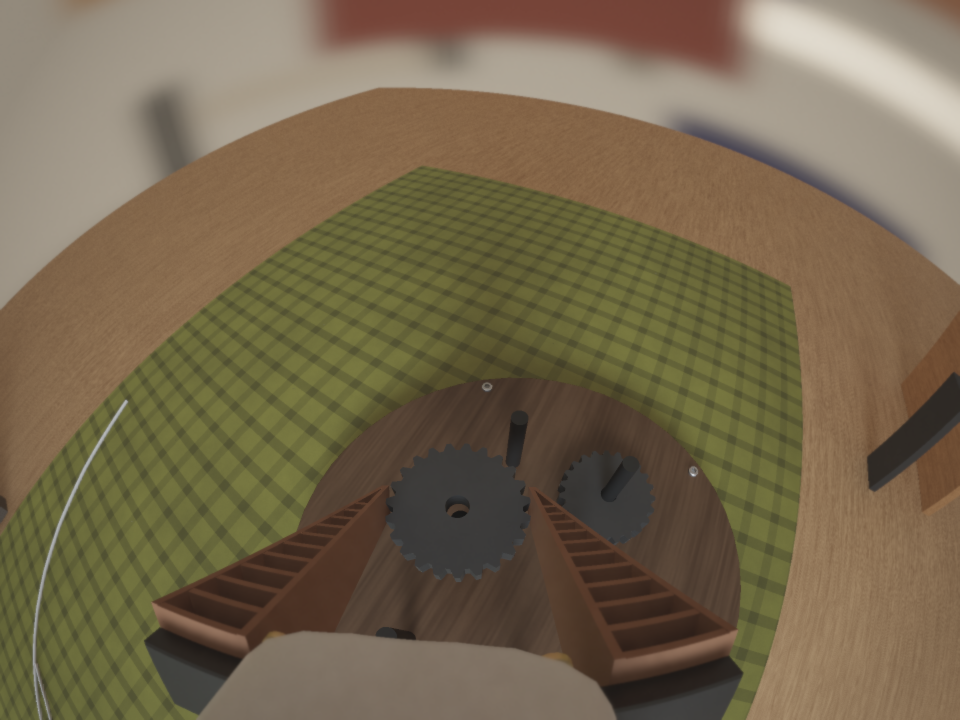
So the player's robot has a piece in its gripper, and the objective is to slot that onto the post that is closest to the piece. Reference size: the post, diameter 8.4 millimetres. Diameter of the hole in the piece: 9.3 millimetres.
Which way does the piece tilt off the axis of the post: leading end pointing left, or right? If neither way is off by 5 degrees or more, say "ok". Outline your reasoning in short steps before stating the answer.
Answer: Leading end at (458, 514)
10 mm back along its center line: (457, 506)
If it were straight, that would be at (457, 506)
The difference has a component of 0.0 px right
At about 2.7 px/mm, that's 0.0 / 2.7 = 0.0 mm
Its top leans asin(0.0 / 10) = 0° that way
Answer: ok
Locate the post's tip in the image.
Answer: (460, 519)
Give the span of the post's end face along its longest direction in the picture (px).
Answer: 21 px
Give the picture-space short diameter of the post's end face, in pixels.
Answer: 19 px
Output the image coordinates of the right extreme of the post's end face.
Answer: (470, 518)
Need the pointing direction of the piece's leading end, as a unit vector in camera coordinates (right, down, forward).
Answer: [0.00, 0.66, 0.75]
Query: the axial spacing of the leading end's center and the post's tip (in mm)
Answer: 6.7 mm
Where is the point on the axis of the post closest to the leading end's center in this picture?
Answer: (459, 514)
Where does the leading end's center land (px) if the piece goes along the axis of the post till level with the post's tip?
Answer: (459, 519)
